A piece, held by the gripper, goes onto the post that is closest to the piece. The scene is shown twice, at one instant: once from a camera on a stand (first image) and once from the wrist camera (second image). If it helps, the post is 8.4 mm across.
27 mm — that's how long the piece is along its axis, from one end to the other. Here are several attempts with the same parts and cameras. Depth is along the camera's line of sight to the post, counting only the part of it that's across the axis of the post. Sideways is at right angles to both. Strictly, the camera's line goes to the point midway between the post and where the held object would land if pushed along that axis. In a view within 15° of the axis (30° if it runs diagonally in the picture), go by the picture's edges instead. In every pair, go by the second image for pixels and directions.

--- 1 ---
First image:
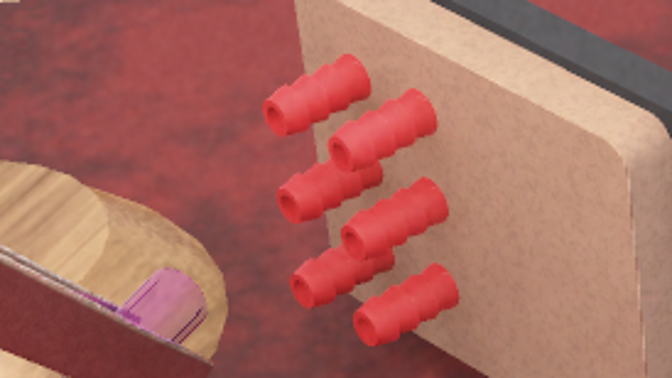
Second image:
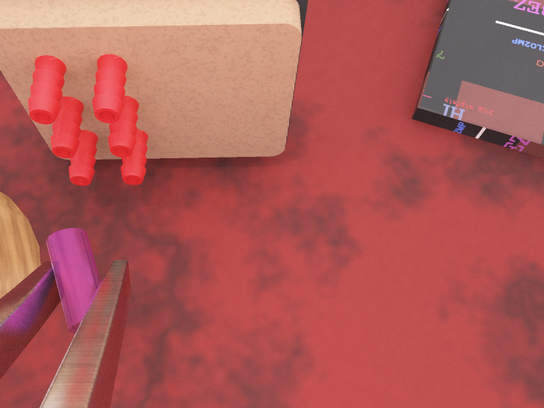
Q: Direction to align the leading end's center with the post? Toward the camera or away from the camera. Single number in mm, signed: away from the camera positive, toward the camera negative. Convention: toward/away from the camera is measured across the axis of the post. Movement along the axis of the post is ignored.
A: -2.4
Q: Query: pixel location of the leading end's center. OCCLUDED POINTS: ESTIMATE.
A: (66, 237)
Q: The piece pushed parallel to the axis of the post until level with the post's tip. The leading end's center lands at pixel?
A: (76, 158)

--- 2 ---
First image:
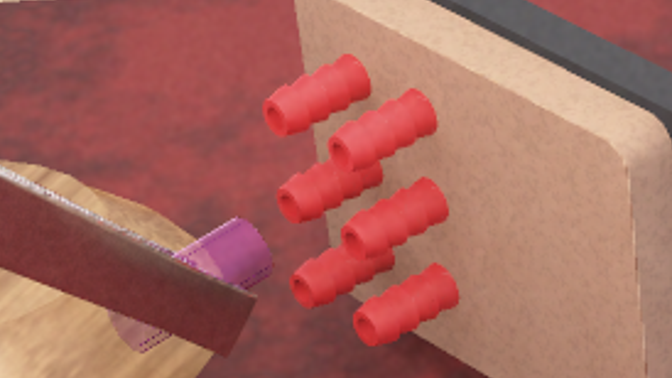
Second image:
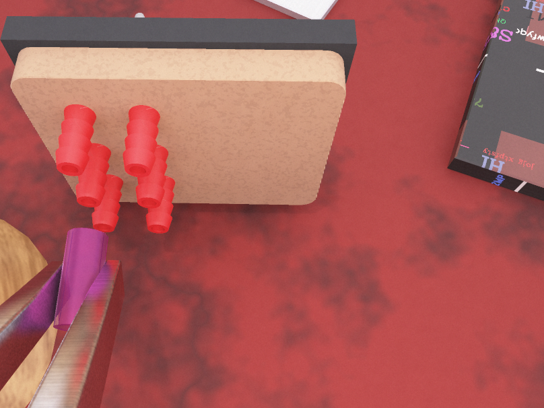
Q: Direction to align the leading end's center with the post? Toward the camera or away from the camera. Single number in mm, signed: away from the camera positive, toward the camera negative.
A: -3.7
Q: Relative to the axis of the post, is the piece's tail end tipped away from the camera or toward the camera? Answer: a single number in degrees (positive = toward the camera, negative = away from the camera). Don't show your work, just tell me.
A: -3.1
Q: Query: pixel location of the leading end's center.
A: (88, 234)
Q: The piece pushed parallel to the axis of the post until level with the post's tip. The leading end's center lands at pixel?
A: (92, 208)

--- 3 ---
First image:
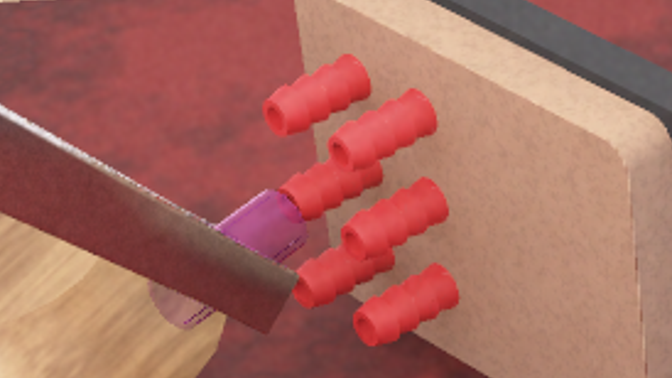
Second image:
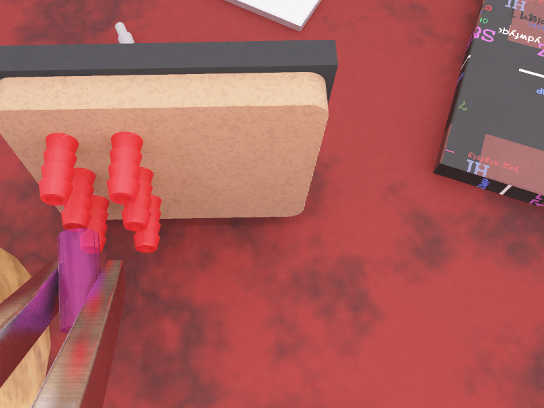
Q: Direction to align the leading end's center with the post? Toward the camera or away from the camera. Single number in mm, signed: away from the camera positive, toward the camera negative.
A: -0.7
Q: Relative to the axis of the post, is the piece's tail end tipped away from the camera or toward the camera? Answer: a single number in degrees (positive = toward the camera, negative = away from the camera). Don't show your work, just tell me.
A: -0.8
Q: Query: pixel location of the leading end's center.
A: (78, 235)
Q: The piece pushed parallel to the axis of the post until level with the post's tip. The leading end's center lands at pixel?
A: (79, 229)

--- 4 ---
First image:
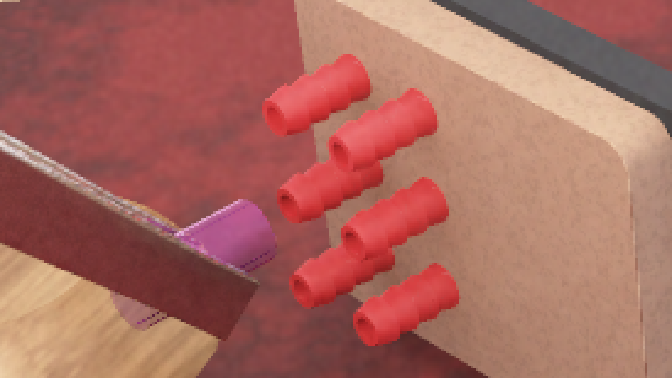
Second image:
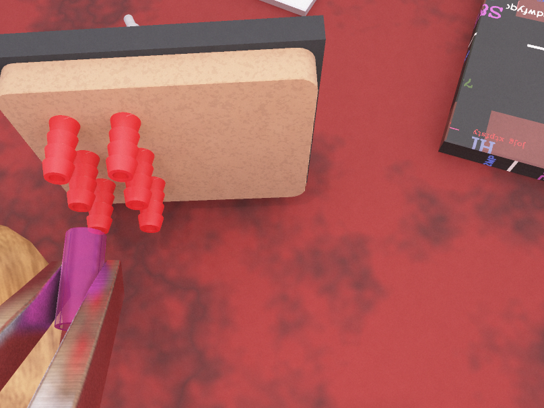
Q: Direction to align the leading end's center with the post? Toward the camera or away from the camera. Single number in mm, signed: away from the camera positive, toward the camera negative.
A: +3.0
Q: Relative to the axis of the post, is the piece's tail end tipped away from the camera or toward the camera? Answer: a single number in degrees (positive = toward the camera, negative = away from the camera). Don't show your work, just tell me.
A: +0.2
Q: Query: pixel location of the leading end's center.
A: (86, 234)
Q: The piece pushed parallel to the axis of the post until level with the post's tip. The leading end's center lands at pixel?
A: (89, 204)

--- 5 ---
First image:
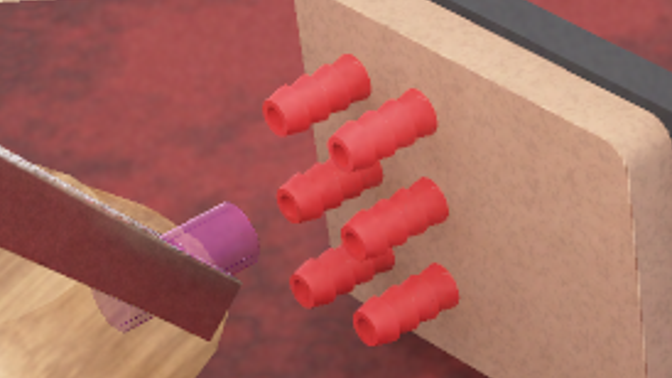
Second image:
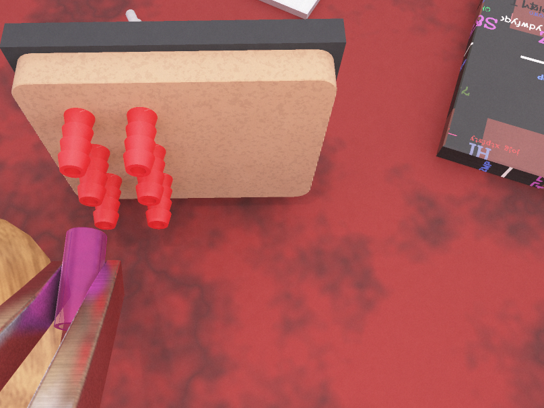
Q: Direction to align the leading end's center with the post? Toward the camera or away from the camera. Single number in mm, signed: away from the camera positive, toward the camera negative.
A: 0.0
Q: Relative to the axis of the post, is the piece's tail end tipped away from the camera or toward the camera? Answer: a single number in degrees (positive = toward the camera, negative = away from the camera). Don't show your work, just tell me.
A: -0.1
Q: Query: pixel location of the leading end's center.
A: (87, 234)
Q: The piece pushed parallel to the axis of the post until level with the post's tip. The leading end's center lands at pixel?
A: (90, 201)
